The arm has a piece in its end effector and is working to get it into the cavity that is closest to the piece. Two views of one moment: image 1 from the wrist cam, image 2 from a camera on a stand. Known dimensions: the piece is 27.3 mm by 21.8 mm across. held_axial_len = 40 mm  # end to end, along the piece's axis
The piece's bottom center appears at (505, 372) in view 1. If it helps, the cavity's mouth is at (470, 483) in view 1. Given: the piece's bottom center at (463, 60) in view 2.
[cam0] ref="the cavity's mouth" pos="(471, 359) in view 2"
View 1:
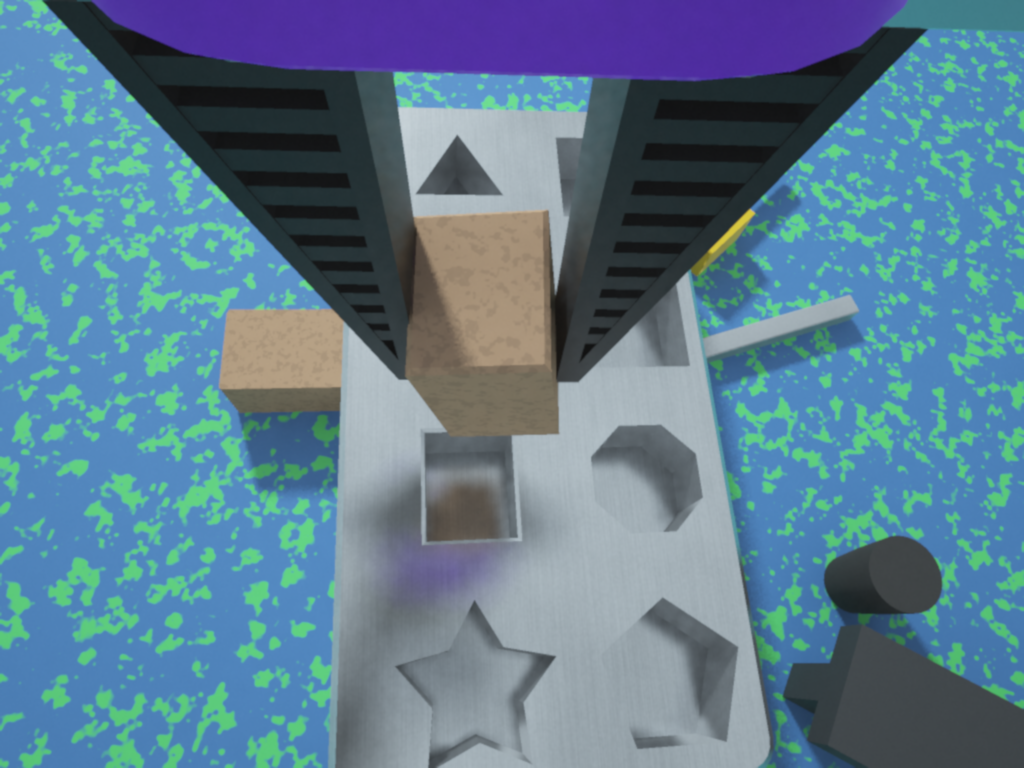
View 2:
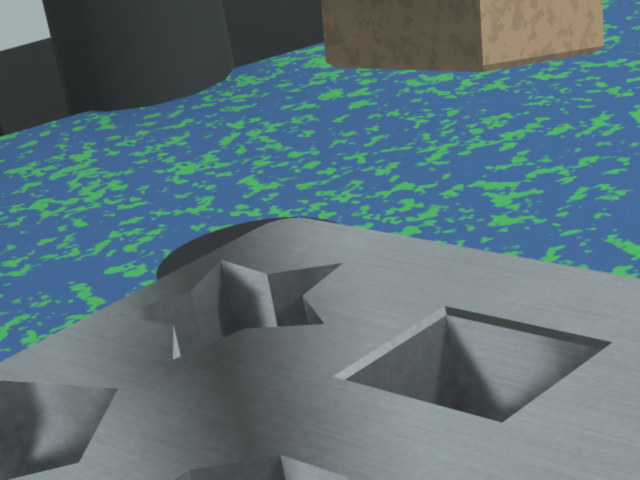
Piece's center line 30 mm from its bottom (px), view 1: (486, 313)
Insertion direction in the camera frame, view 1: [-0.10, 0.37, 0.92]
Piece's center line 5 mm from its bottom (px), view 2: (460, 20)
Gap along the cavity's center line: 47.3 mm
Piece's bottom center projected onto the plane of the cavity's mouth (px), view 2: (511, 393)
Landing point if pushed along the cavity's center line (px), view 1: (490, 440)

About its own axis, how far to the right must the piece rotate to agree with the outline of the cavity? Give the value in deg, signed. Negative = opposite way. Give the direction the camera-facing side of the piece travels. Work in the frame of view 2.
3

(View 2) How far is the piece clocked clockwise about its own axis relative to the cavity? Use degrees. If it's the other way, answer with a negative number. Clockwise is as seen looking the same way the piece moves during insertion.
3

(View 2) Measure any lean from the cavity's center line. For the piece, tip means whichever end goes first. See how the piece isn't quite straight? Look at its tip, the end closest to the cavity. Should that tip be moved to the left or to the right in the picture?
Right

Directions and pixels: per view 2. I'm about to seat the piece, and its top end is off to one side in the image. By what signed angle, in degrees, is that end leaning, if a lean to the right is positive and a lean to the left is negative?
5°

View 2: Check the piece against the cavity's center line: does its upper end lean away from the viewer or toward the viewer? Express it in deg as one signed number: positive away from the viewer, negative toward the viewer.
10

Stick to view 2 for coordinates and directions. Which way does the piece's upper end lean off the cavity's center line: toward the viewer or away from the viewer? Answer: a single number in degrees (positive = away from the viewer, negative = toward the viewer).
10

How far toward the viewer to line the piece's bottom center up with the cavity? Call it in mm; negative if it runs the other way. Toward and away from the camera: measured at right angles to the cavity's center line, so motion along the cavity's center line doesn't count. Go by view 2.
-12.1

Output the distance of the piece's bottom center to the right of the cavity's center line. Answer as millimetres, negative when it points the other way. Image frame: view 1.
2.9

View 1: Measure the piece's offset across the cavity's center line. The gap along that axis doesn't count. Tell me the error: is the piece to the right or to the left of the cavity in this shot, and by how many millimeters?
To the right, 2.9 millimeters
